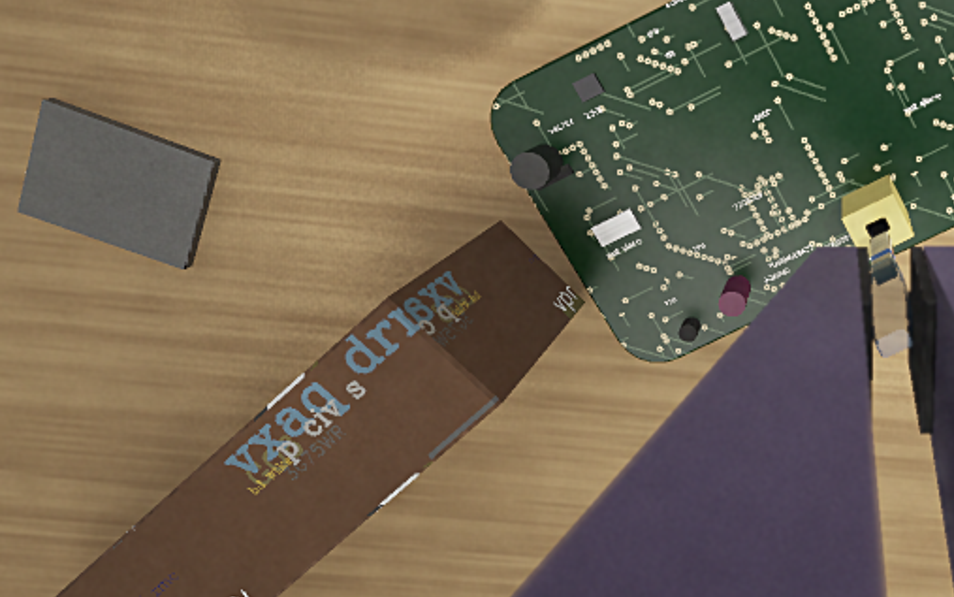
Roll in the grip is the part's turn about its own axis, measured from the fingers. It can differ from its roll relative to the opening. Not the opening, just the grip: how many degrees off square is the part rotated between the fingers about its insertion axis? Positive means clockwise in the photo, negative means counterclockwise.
-27°
